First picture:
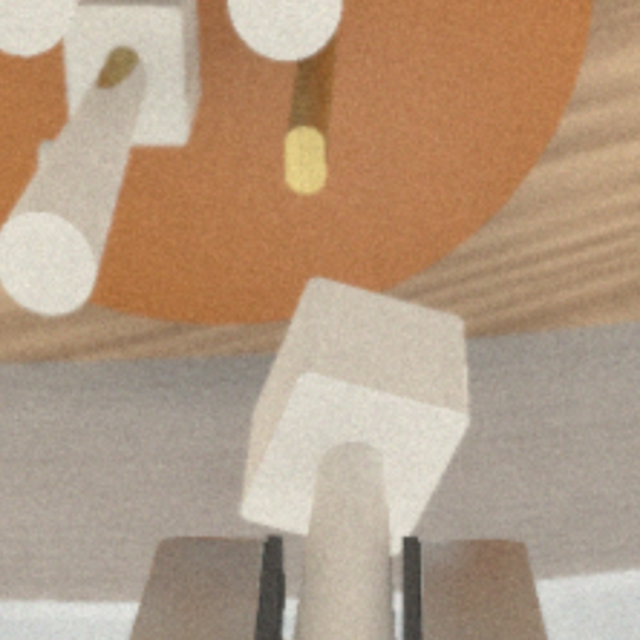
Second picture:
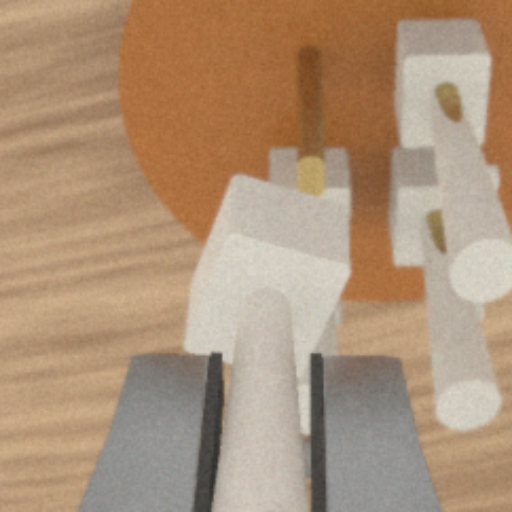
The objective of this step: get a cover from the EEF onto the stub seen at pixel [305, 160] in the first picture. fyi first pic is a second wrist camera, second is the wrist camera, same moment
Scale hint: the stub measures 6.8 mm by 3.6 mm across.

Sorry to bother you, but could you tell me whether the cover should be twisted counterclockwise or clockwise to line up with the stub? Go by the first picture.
Counterclockwise
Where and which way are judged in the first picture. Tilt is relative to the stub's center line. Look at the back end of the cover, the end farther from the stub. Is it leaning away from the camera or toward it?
Away
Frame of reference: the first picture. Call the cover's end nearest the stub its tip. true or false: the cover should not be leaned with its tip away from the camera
false
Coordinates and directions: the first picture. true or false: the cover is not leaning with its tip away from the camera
true
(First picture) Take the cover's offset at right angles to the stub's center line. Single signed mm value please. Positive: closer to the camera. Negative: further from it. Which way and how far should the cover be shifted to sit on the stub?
7
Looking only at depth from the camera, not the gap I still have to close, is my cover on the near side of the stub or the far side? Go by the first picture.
It's on the far side.
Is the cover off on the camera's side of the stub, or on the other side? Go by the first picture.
the other side
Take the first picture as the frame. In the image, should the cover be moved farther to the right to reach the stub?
No
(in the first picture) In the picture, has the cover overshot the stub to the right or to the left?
It has overshot to the right.
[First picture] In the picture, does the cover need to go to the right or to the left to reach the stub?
It needs to go to the left.
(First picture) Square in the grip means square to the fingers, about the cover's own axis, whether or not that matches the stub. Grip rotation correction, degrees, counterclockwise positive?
+19°
